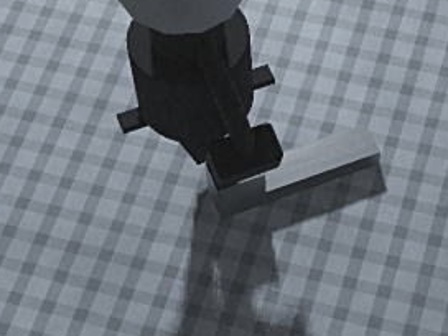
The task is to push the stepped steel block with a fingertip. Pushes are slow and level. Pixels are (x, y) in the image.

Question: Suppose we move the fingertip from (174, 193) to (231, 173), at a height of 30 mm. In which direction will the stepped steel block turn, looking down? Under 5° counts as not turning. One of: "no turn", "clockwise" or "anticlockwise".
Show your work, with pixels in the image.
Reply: In the image, it goes mostly right.
The center of mass is at (276, 172). Projected to the push's height, it's at (276, 158).
The push's line passes through the center of mass.
Pushing right, through the center of mass, slides it with almost no turn.
Answer: no turn
